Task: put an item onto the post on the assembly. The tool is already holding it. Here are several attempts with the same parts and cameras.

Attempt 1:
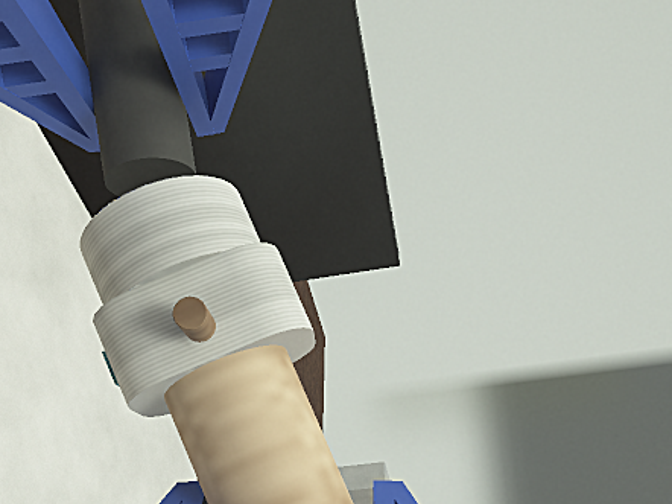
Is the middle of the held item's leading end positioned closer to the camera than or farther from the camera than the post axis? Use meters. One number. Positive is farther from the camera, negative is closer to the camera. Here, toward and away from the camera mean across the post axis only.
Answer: +0.002
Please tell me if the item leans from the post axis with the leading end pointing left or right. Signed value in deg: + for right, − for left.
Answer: -14
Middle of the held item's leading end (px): (162, 224)
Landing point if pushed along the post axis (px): (156, 188)

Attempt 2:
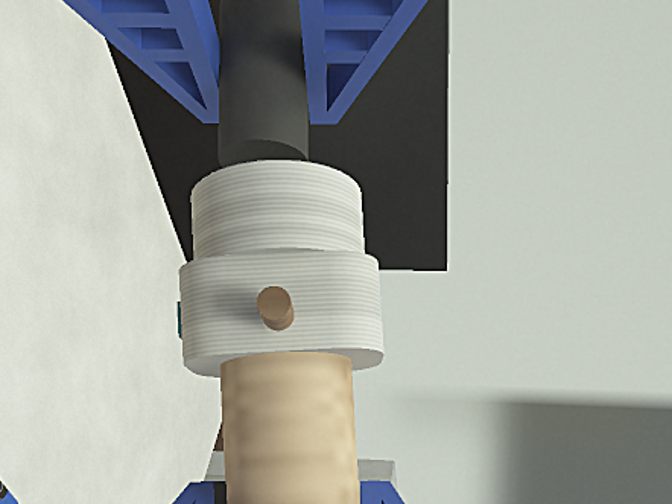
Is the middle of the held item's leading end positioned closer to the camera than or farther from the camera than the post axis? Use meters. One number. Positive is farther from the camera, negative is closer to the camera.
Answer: 0.000
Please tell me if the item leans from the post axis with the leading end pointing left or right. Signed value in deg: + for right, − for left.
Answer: -3
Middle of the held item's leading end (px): (277, 197)
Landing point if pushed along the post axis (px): (277, 161)

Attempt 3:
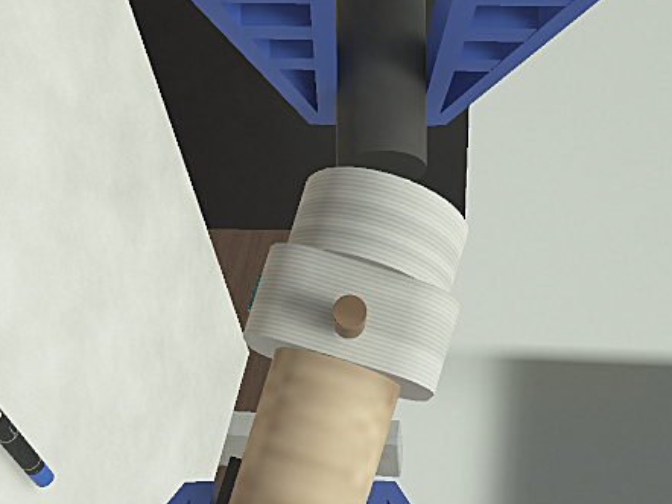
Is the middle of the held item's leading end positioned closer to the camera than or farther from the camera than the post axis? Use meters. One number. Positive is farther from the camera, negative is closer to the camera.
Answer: +0.001
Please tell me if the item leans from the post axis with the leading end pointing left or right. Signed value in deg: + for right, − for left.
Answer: +17
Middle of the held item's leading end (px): (387, 210)
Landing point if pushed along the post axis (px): (386, 173)

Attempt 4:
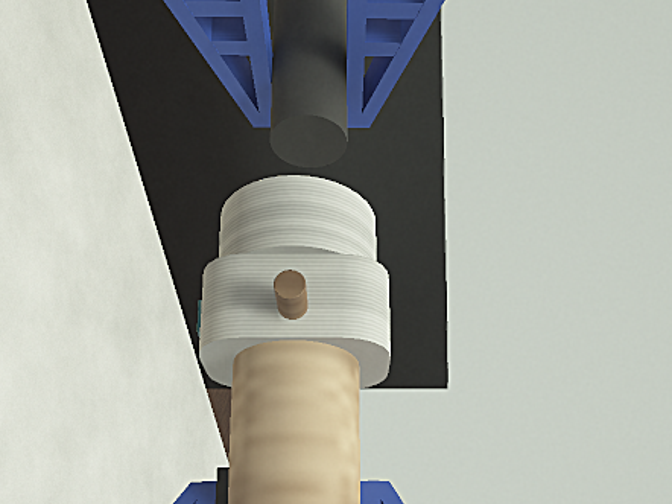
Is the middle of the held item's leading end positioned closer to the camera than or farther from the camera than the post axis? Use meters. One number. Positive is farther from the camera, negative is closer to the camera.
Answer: -0.002
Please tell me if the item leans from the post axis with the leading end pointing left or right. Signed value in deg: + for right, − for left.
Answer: 0
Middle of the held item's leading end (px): (298, 223)
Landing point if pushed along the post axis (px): (300, 135)

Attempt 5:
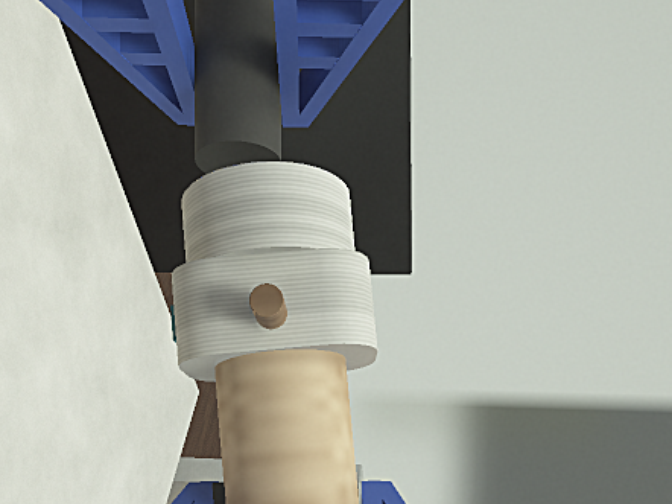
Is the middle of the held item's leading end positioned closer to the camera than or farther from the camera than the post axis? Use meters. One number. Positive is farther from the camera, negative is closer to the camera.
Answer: -0.003
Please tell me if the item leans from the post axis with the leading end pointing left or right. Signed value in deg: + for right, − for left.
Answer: -4
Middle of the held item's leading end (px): (266, 200)
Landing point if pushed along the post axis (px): (266, 154)
